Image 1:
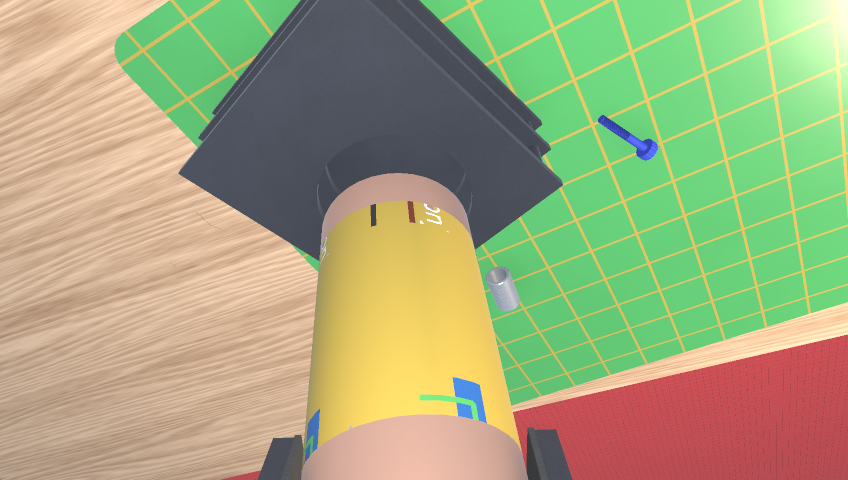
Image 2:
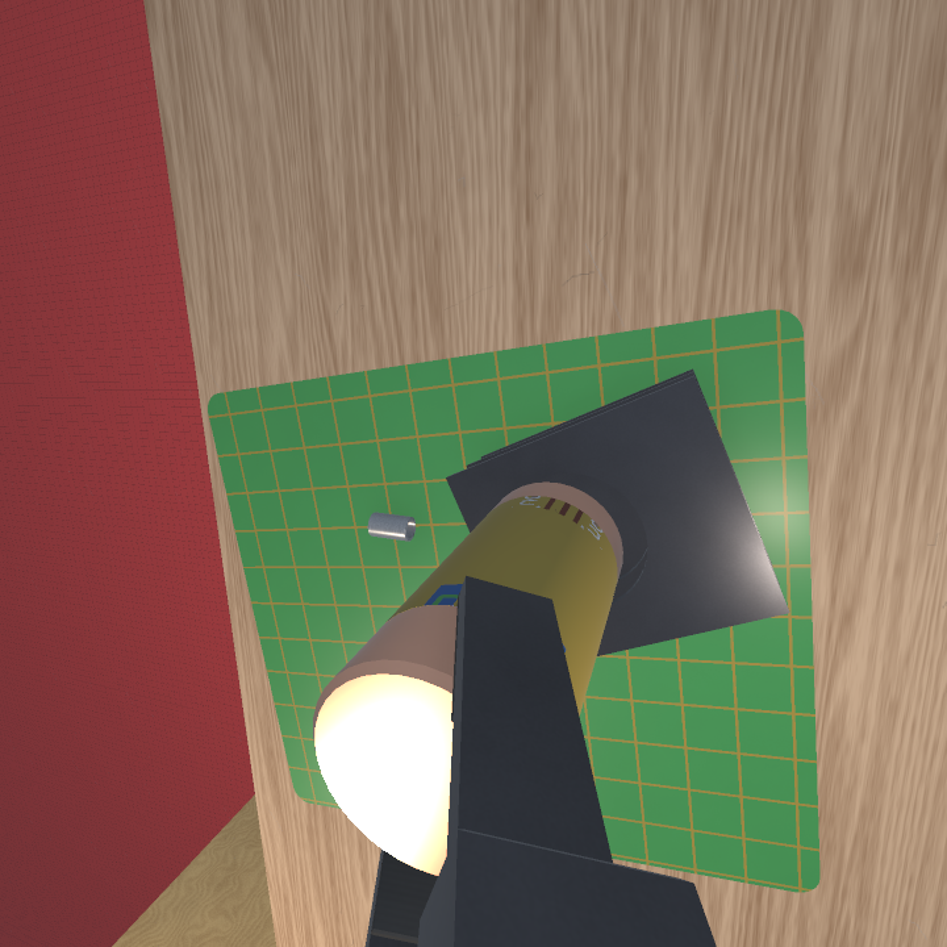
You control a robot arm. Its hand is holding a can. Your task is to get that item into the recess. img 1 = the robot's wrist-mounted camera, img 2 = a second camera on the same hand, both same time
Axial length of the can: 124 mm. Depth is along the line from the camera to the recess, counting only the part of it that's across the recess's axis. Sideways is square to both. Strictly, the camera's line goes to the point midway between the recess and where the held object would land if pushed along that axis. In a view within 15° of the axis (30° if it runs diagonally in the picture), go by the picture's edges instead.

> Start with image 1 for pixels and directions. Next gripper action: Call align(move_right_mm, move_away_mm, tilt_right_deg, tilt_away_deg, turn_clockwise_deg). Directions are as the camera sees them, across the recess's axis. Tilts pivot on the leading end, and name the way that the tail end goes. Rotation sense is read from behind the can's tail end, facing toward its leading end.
align(-0.8, -6.2, -4, 1, 0)
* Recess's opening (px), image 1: (394, 202)
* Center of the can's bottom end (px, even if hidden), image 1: (395, 231)
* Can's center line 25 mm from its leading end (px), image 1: (399, 275)
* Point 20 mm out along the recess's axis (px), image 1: (393, 235)
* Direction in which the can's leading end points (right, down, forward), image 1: [-0.08, -0.65, 0.76]
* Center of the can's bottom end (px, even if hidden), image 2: (552, 546)
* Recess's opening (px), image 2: (571, 543)
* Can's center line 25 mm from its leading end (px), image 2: (537, 573)
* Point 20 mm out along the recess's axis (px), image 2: (562, 561)
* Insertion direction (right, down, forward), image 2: [0.34, -0.22, 0.91]
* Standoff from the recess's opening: 10.3 mm
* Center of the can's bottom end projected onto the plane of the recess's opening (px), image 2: (558, 538)
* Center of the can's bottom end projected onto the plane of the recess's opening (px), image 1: (396, 214)
